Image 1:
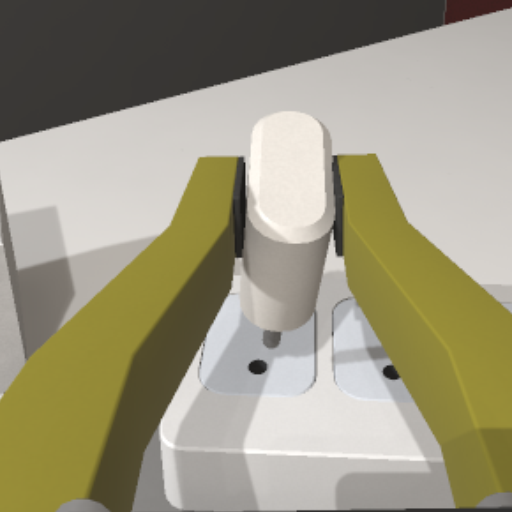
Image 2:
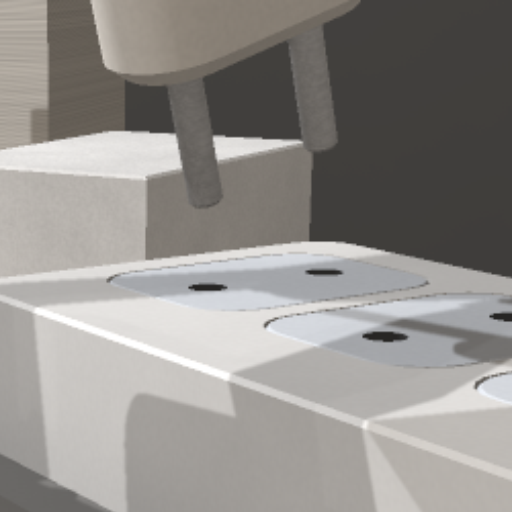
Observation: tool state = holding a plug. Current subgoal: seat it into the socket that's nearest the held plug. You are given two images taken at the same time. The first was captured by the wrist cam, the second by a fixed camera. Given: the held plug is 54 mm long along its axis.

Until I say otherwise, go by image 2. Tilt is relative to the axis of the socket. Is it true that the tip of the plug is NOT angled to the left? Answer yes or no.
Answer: yes
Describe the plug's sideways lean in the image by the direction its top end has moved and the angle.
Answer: Left, 9.9°
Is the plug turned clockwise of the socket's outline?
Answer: No.
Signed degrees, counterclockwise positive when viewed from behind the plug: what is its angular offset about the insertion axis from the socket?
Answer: +2.6
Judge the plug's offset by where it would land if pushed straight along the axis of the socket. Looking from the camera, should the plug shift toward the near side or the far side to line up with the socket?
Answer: Far side
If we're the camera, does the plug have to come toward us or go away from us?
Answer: away from us
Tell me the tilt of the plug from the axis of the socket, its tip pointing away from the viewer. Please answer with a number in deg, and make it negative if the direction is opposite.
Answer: +14.3
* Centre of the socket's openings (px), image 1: (260, 340)
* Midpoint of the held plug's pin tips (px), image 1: (272, 307)
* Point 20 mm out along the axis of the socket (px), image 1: (260, 281)
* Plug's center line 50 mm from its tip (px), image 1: (290, 177)
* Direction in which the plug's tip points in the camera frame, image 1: [-0.09, 0.74, 0.67]
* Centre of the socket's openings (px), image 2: (267, 279)
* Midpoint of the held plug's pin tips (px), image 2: (264, 174)
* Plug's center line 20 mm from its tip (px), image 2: (240, 20)
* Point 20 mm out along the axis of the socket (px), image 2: (271, 125)
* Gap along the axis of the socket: 14.3 mm
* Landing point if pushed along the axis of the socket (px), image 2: (261, 286)
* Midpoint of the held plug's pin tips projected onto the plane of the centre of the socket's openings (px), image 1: (271, 349)
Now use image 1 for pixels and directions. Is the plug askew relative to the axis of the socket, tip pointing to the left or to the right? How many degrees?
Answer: Left, 4.1 degrees
